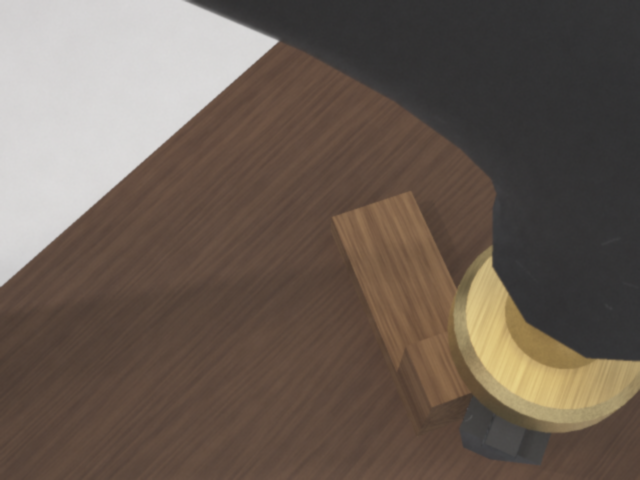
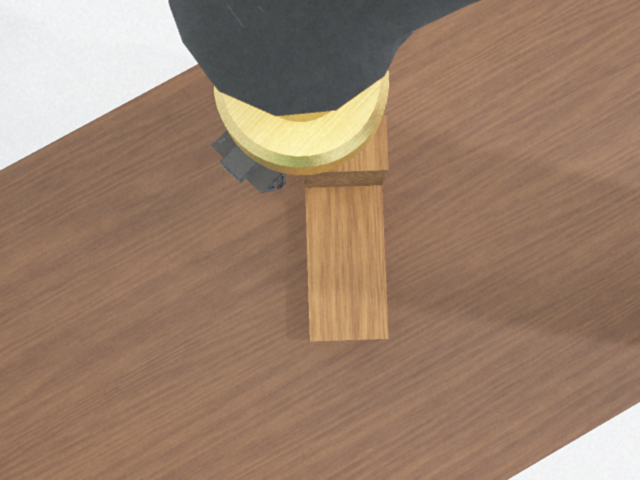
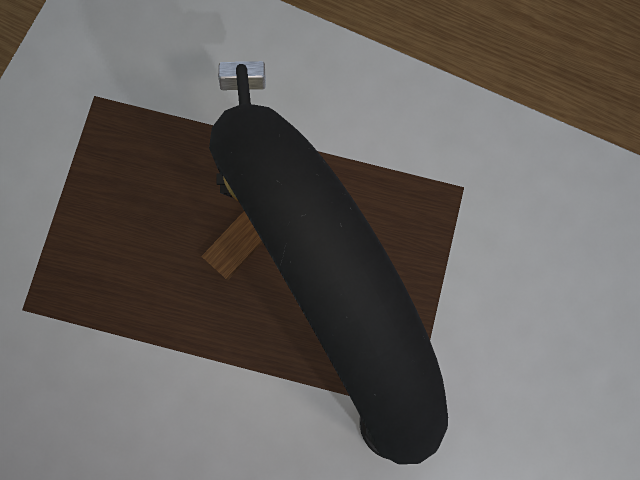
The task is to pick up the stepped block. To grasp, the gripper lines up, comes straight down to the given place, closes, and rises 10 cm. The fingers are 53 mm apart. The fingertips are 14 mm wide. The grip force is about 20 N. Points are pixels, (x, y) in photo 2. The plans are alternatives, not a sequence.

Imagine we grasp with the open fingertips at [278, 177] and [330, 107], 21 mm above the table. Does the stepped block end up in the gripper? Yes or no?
No

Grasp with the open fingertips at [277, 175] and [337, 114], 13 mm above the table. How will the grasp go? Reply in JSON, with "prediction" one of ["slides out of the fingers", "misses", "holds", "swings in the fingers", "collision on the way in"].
{"prediction": "slides out of the fingers"}

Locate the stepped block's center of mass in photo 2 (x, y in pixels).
[344, 208]
